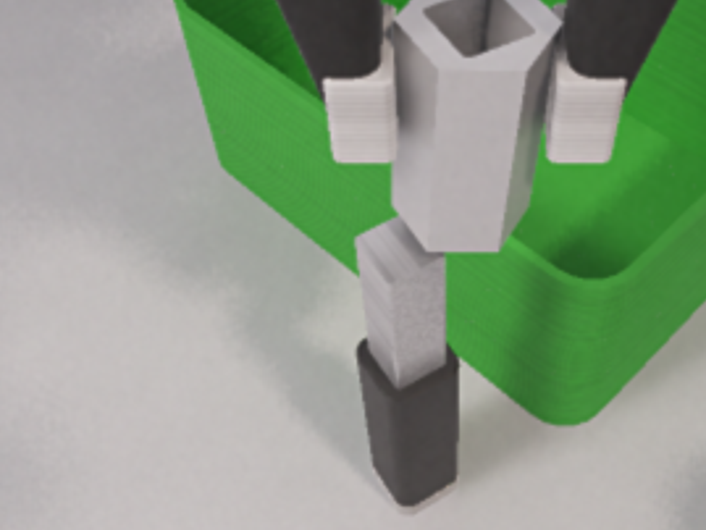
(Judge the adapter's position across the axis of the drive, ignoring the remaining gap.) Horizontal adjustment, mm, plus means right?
-11.4 mm
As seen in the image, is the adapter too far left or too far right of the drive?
Too far right
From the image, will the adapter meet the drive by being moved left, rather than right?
Yes
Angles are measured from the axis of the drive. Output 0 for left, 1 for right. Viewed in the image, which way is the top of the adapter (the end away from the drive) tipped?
1
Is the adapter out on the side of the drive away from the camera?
Yes
